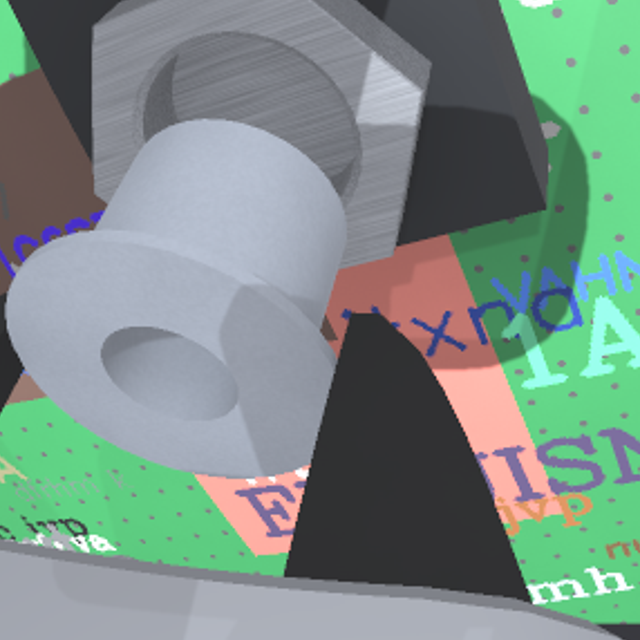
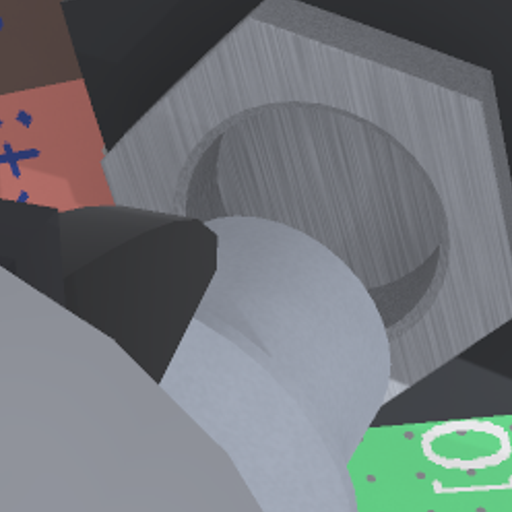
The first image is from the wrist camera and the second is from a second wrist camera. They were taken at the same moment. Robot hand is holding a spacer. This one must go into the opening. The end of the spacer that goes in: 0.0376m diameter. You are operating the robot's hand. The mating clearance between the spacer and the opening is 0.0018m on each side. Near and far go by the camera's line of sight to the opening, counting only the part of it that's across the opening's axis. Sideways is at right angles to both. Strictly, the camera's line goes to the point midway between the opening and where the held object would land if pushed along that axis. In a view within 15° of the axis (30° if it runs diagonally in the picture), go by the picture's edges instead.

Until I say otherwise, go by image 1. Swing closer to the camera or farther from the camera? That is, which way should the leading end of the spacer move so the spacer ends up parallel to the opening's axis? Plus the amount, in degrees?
9 deg farther
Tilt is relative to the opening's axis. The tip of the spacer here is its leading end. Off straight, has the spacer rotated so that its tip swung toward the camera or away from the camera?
Toward the camera
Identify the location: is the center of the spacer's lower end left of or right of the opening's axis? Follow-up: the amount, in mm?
4 mm right
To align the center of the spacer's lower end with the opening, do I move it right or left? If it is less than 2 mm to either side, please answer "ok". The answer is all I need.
Left
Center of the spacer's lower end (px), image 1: (235, 213)
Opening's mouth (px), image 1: (243, 145)
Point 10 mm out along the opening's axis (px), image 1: (227, 174)
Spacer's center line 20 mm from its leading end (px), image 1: (197, 304)
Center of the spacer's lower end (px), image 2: (264, 340)
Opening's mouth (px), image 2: (307, 237)
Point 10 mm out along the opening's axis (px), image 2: (290, 270)
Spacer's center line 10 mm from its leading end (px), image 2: (234, 378)
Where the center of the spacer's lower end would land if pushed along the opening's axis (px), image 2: (301, 262)
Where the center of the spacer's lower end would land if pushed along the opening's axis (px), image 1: (268, 150)
